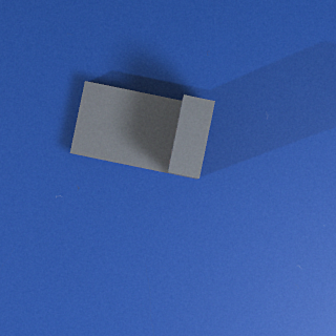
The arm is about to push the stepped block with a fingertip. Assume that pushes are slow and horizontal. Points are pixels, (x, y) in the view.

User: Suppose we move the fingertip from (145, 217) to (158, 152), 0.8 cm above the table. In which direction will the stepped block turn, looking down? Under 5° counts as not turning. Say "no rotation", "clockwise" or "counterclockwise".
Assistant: no rotation

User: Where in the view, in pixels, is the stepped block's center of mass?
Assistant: (162, 133)

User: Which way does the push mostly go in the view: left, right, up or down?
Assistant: up
